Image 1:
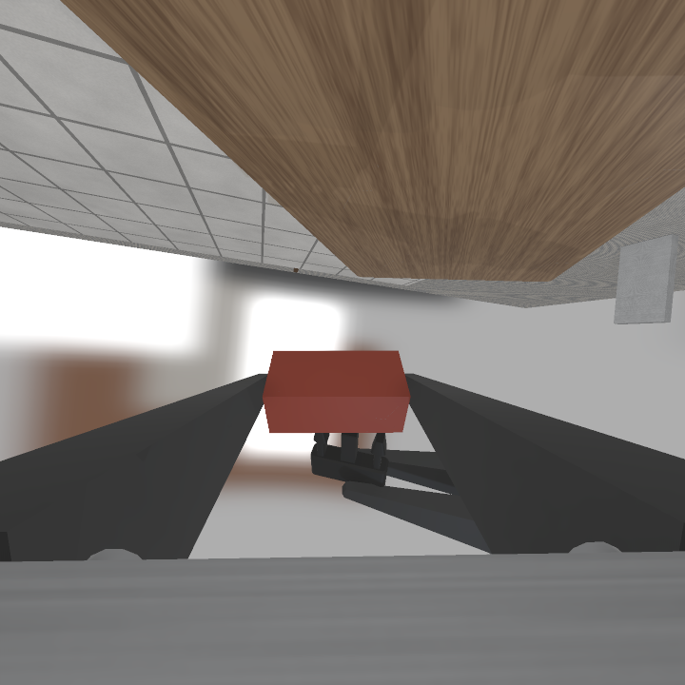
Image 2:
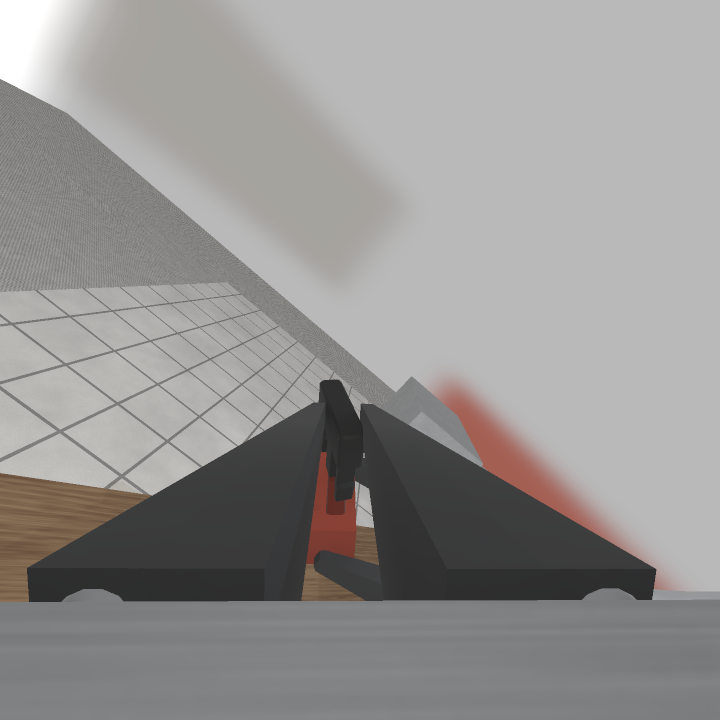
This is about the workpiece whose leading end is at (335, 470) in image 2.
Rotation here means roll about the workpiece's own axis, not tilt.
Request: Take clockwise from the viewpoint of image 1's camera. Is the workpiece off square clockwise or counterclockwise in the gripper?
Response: Clockwise
